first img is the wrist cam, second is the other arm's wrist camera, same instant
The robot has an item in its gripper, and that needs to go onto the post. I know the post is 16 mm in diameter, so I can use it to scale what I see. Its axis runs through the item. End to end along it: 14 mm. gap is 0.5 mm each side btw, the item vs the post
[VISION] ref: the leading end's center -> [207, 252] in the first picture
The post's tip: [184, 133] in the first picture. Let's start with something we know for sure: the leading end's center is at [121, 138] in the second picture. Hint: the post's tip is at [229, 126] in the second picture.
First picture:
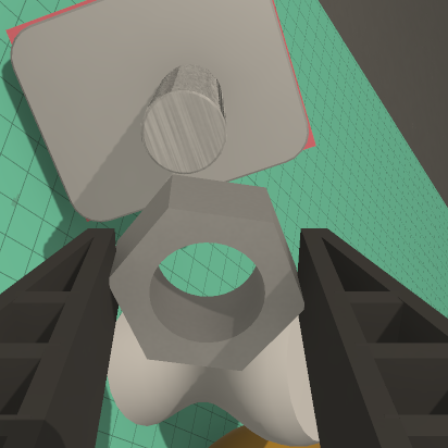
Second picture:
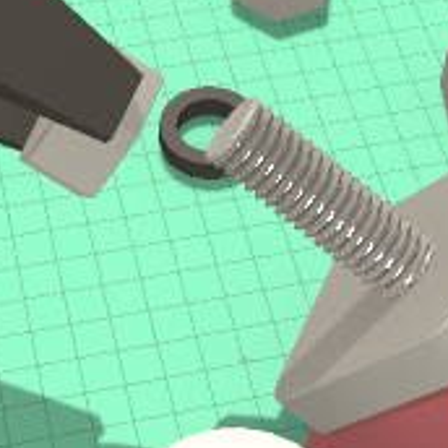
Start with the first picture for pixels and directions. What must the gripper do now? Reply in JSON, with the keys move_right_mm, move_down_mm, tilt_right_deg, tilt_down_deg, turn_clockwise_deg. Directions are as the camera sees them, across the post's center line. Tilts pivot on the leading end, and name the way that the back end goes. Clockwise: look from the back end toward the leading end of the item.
{"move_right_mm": -4.2, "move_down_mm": -16.5, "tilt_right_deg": 0, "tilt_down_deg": -6, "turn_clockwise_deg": 0}
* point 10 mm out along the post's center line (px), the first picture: [182, 145]
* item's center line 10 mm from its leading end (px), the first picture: [207, 282]
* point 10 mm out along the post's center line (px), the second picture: [189, 95]
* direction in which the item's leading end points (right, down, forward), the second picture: [0.83, 0.50, 0.25]
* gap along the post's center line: 16.7 mm
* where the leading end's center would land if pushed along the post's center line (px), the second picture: [190, 192]
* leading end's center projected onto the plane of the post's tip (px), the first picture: [207, 220]
